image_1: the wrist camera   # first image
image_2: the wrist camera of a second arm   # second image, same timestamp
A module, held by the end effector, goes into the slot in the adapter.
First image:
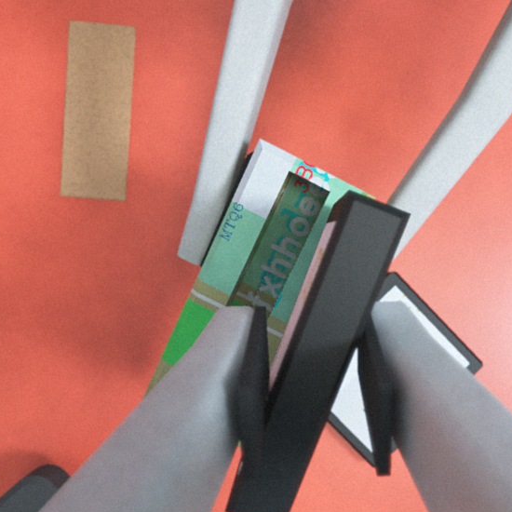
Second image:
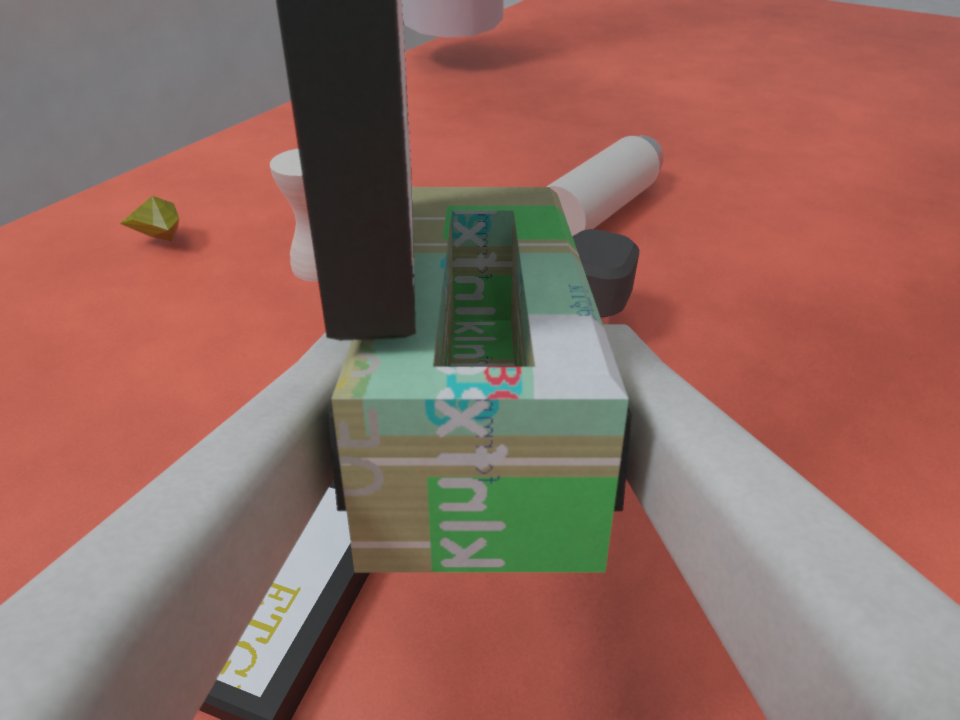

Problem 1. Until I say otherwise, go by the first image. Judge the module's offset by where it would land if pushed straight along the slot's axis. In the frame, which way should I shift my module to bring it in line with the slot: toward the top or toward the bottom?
top
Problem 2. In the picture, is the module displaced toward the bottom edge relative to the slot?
Yes
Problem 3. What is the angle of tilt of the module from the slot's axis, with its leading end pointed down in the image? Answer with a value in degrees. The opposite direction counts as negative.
4
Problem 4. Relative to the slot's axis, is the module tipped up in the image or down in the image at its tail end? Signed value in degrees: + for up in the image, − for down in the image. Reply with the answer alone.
4
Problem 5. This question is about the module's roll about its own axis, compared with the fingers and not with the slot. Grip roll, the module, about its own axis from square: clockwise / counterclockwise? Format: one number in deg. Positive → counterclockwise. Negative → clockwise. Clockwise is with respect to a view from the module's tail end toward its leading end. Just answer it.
-23
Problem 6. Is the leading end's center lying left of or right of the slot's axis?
right
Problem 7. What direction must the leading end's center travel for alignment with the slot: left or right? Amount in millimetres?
left, 14.4 mm
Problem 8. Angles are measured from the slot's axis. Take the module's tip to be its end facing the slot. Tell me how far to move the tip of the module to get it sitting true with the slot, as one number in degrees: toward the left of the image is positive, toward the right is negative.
-2°
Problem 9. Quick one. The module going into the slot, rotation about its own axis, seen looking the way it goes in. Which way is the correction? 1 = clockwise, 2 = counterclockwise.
1
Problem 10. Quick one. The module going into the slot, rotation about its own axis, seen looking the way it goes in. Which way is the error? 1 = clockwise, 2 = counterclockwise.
2
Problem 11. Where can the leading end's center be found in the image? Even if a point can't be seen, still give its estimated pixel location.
[311, 314]
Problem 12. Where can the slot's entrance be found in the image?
[261, 281]
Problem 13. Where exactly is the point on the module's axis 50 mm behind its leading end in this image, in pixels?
[313, 348]
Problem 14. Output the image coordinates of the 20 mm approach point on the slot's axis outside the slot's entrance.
[252, 294]
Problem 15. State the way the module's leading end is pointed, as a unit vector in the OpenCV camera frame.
[0.02, -0.17, 0.99]
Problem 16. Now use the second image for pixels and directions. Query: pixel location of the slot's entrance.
[483, 269]
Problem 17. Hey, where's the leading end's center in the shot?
[379, 242]
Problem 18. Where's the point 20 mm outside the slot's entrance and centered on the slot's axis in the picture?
[483, 142]
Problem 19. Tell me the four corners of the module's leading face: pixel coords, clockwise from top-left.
[362, 180], [404, 179], [405, 337], [340, 340]
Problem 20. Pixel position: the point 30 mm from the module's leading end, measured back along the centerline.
[361, 37]
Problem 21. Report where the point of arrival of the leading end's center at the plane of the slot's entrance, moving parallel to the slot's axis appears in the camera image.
[381, 266]
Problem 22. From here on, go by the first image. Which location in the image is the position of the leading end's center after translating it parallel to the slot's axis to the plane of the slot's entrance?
[312, 311]
